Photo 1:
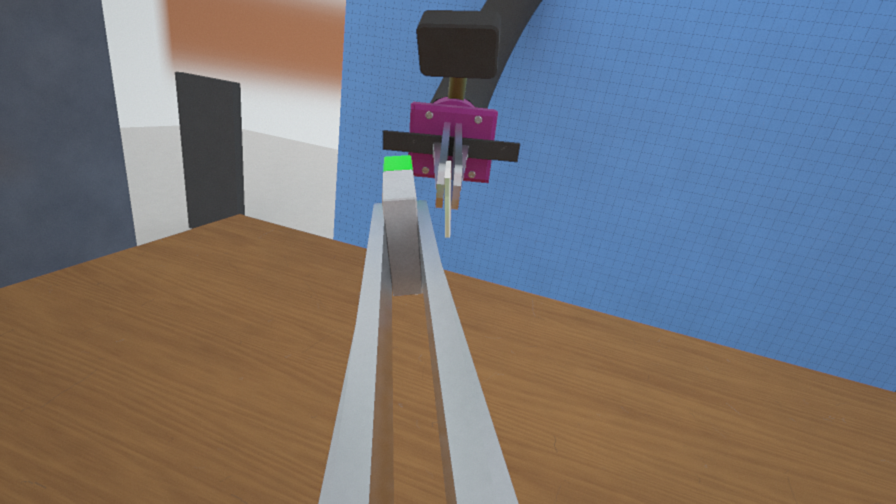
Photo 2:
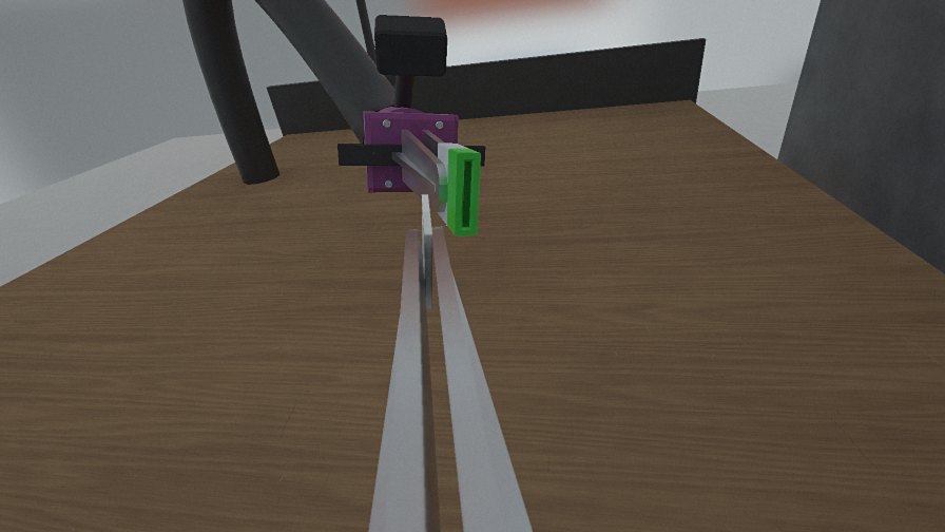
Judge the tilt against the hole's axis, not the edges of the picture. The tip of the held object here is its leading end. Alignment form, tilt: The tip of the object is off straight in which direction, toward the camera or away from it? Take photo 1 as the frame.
The tip is off straight by 8° toward the camera.
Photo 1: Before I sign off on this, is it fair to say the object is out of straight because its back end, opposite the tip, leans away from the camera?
Yes
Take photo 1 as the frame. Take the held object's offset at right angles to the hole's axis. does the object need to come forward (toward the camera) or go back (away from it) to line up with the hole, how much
forward, 10.8 mm
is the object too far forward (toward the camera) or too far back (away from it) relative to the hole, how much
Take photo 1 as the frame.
too far back, 10.8 mm
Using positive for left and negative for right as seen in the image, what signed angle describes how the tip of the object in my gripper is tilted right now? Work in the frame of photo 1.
7°
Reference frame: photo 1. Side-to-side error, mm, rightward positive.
16.0 mm
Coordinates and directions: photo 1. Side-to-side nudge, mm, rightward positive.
-16.0 mm
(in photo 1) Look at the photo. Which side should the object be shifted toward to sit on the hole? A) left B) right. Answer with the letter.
A
